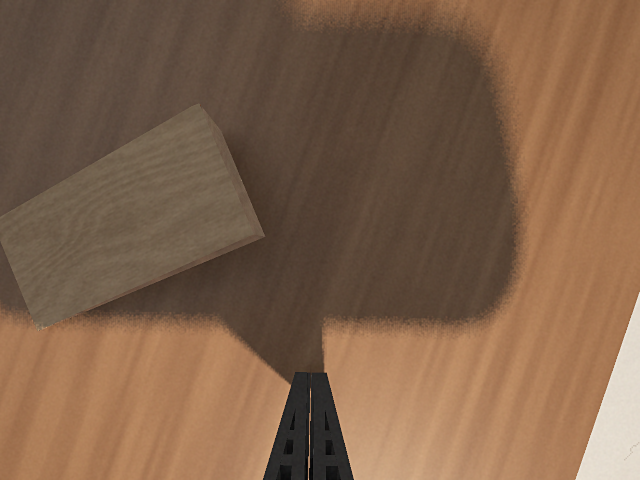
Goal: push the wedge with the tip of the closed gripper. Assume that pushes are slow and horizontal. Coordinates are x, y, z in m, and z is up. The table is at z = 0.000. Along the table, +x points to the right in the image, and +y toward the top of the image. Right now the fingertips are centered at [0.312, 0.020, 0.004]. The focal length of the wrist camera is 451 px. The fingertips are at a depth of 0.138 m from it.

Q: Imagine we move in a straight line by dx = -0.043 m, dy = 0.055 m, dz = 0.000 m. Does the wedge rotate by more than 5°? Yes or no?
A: Yes

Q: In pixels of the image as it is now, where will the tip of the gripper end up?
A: [171, 206]

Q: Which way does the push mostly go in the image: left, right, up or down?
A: up

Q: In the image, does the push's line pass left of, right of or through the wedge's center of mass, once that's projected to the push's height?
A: Right of it
